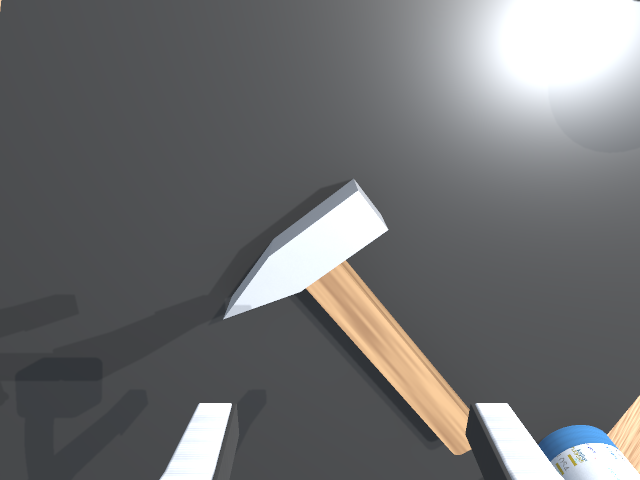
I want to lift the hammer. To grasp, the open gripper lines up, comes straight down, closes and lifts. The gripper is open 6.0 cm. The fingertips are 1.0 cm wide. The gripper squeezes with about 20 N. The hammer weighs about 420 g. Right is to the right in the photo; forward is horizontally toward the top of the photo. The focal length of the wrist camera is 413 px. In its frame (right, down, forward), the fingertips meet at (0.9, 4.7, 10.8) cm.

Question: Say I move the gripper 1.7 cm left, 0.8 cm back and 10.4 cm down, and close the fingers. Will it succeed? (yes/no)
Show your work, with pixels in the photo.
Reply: Open fingertips: (242, 273) and (361, 273)
Their height above the table: 2.7 cm
Way in: clear.
Between the pads: nothing. They close 0.2 cm short of it.
Answer: no

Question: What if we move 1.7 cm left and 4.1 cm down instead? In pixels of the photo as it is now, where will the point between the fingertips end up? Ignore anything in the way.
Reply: (294, 331)

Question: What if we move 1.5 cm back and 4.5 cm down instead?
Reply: (342, 356)

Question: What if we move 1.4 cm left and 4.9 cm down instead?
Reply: (304, 318)
